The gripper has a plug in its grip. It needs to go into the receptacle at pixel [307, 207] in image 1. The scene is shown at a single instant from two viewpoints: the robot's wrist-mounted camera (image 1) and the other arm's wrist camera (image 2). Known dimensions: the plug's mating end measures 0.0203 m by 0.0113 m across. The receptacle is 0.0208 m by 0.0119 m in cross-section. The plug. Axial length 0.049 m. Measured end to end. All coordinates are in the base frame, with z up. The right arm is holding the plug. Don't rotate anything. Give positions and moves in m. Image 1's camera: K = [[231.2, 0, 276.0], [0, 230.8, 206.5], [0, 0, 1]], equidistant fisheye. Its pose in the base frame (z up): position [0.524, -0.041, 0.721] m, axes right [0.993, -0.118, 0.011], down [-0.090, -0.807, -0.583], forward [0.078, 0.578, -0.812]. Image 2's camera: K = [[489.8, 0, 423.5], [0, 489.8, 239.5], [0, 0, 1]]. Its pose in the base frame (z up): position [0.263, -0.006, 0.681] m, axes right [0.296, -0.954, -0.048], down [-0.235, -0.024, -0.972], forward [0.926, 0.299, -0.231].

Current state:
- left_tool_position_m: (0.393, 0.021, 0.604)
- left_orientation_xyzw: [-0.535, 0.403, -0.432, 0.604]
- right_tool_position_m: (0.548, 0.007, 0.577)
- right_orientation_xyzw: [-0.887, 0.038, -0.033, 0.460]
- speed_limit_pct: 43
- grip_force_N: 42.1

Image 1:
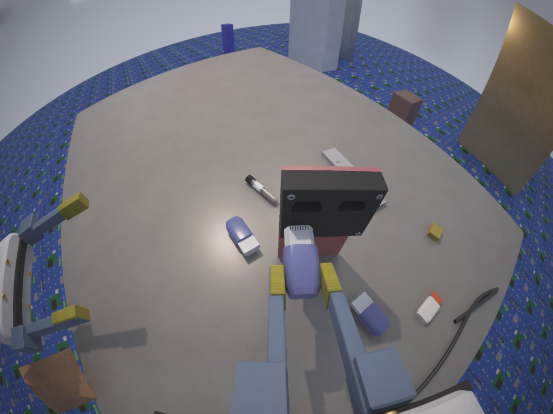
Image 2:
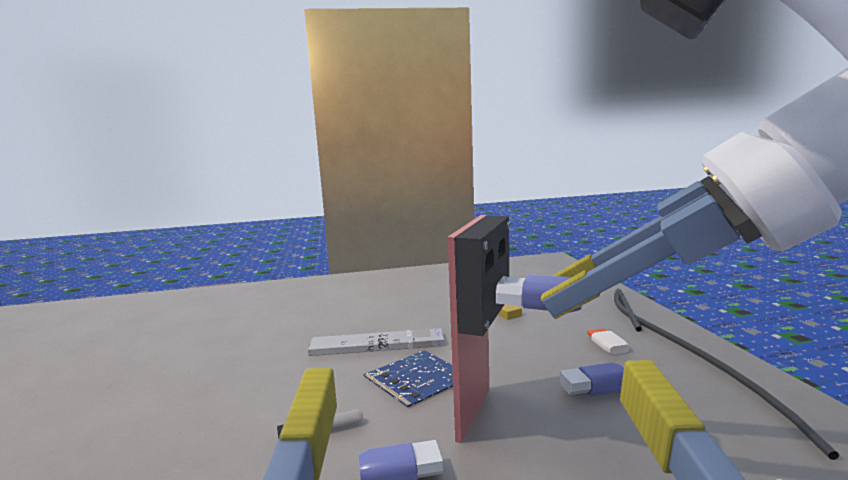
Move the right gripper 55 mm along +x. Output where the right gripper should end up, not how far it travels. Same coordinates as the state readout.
(0.603, 0.007, 0.577)
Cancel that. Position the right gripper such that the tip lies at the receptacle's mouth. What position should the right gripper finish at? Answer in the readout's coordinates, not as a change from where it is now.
(0.554, 0.014, 0.593)
